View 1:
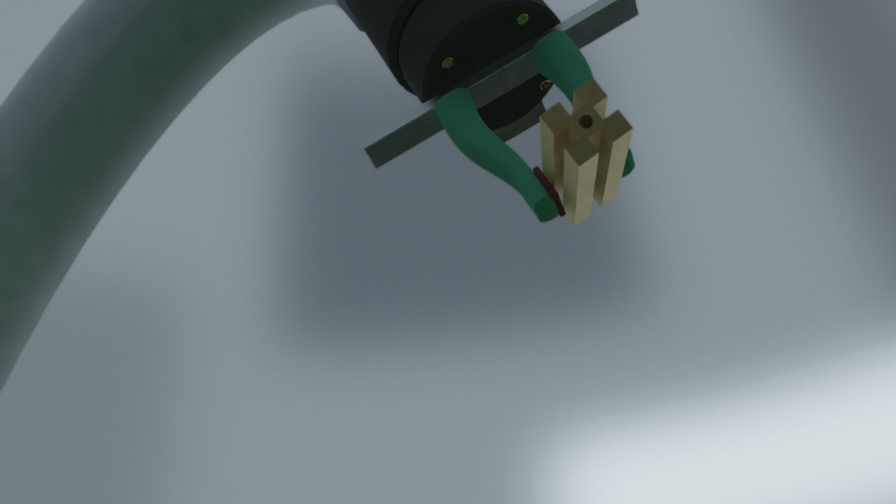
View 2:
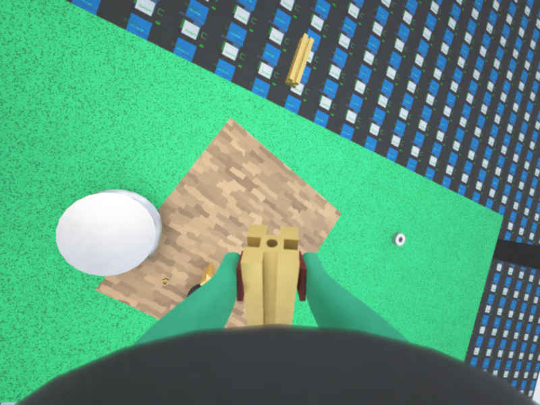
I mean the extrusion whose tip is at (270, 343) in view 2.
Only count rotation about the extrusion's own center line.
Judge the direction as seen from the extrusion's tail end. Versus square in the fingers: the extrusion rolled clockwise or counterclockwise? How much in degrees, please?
clockwise, 5°
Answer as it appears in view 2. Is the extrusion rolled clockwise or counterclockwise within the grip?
clockwise
